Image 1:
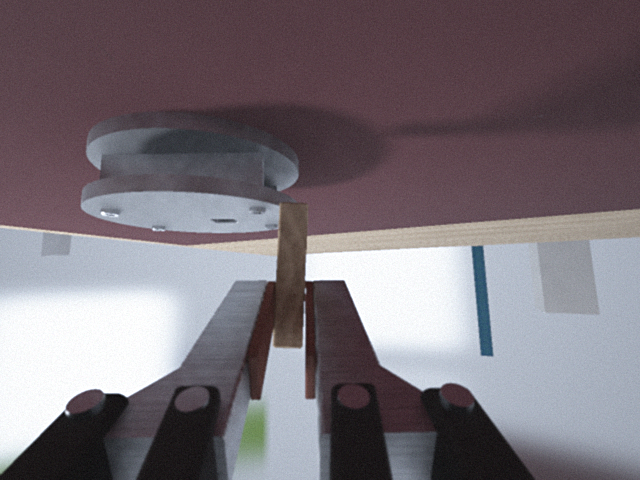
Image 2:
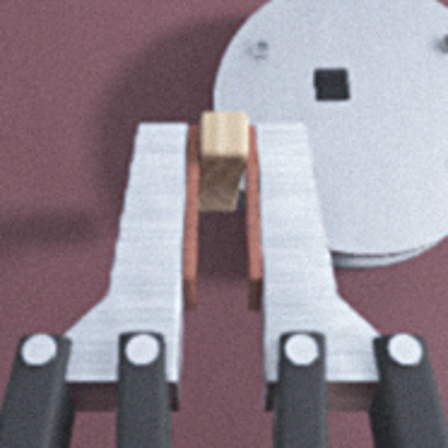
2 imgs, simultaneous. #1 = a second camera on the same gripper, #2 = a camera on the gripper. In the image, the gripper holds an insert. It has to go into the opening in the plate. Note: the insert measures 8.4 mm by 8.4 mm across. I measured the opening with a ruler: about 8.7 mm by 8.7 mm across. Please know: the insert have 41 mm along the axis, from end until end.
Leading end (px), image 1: [294, 204]
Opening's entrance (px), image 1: [224, 221]
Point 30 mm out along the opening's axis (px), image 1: [222, 300]
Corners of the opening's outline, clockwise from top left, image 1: [209, 219], [232, 218], [238, 223], [216, 223]
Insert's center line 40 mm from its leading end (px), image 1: [288, 341]
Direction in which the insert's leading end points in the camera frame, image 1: [0.04, -0.99, 0.12]
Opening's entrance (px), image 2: [331, 84]
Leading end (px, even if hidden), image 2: [216, 193]
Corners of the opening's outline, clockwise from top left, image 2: [312, 68], [347, 67], [350, 100], [315, 101]
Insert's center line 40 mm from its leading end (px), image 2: [224, 133]
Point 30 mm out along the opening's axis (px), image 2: [350, 29]
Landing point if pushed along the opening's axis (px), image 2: [216, 194]
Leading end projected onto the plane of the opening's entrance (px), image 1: [294, 203]
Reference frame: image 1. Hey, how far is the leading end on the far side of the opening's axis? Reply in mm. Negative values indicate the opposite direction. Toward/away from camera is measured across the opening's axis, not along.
-31.9
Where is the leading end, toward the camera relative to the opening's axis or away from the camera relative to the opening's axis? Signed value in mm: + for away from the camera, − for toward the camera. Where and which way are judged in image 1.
-31.9
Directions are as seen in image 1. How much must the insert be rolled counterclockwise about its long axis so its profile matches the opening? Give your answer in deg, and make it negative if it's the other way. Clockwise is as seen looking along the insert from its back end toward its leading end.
2
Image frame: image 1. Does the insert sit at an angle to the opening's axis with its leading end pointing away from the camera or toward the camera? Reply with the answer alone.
Toward
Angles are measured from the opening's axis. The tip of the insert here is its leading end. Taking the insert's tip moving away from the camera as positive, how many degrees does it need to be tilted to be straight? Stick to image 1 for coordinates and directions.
2°
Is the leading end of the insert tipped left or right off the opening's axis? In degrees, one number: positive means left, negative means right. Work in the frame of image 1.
-2
